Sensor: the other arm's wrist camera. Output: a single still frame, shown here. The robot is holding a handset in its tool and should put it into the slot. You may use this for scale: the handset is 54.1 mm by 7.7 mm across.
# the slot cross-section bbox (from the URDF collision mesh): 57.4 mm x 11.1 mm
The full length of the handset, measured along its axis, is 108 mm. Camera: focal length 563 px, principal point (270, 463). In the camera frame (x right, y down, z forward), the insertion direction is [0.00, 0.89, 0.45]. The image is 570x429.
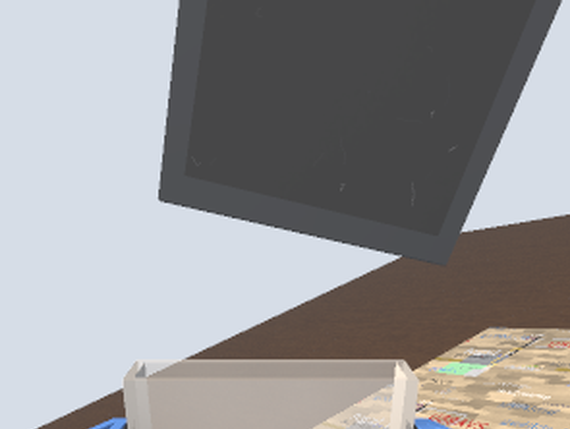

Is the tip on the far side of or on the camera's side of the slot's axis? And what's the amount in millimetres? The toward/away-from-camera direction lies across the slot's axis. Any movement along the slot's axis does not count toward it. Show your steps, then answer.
Tip at (306, 229), slot at (270, 369)
Gap along the axis ≈ 29.0 mm
Pushed straight in, it lands at (302, 379)
Its miss has a component of 9.9 px towards the camera
Scale that way ≈ 1.45 px/mm
Offset = 9.9 / 1.45 = 6.8 mm
So: Camera's side, 6.8 mm
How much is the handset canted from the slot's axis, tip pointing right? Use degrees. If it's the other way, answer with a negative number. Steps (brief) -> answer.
Tip at (306, 229)
30 mm back along its center line: (360, 30)
If it were straight, that would be at (312, 28)
The difference has a component of 45.9 px right
At about 6.39 px/mm, that's 45.9 / 6.39 = 7.2 mm
Its rear end leans asin(7.2 / 30) = 14° that way, so its tip points left
So: -14
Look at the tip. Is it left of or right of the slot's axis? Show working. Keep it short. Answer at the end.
Tip at (306, 229), slot at (270, 369)
Gap along the axis ≈ 29.0 mm
Pushed straight in, it lands at (302, 379)
Its miss has a component of 32.3 px right
Scale that way ≈ 4.67 px/mm
Offset = 32.3 / 4.67 = 6.9 mm
So: Right
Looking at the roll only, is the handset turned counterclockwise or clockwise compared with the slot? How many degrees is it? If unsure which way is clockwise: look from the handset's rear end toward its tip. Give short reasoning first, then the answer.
Across its tip, its midline runs from (159, 195) to (439, 259)
Matched to the slot, that would run from (161, 191) to (442, 264)
So it's rolled about 6° counterclockwise
So: Counterclockwise, 6 degrees
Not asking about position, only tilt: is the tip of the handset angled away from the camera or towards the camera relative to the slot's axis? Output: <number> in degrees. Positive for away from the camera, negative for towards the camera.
+12
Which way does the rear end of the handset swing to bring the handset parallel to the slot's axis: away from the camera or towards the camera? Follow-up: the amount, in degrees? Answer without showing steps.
Away, 12 degrees
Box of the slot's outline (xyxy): [134, 362, 406, 377]
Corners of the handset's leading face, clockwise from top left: (161, 189), (433, 252), (445, 267), (157, 201)
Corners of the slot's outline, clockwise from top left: (144, 362), (396, 362), (406, 377), (134, 377)
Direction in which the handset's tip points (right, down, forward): [-0.23, 0.76, 0.61]
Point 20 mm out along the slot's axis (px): (270, 274)
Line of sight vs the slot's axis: 73 degrees
